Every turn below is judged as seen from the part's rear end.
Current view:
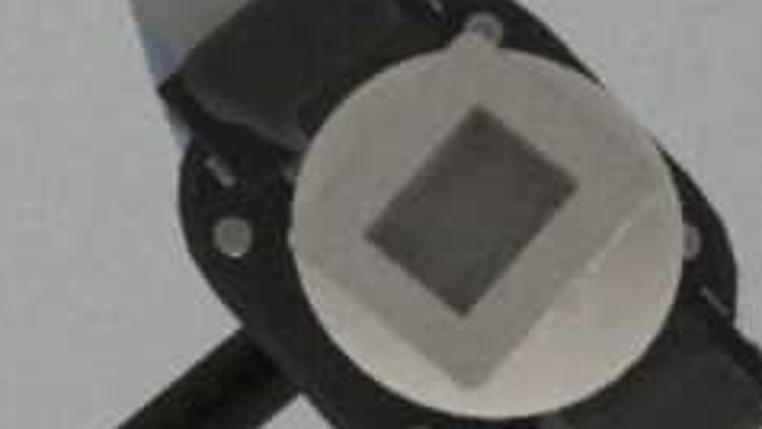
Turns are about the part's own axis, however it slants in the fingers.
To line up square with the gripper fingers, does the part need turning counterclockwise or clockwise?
counterclockwise
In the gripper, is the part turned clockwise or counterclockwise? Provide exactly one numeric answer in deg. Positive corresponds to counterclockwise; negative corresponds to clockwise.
-10
